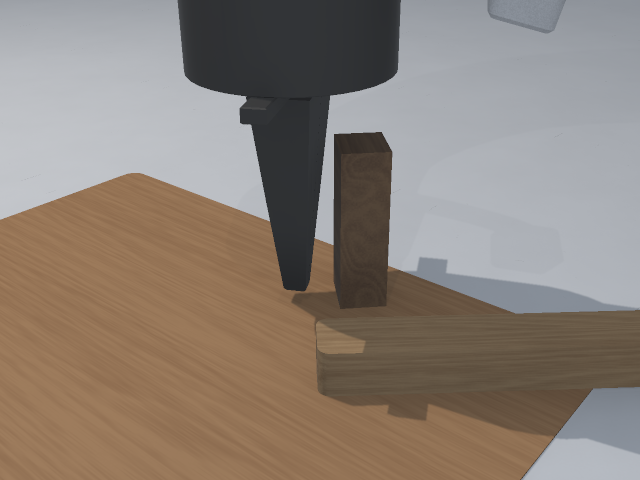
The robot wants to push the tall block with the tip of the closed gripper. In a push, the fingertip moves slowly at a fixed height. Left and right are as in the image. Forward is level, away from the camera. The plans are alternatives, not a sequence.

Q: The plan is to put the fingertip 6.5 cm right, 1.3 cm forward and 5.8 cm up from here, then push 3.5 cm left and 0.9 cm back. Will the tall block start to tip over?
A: Yes

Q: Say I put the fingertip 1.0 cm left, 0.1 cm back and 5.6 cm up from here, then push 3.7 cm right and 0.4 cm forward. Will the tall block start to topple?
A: Yes.
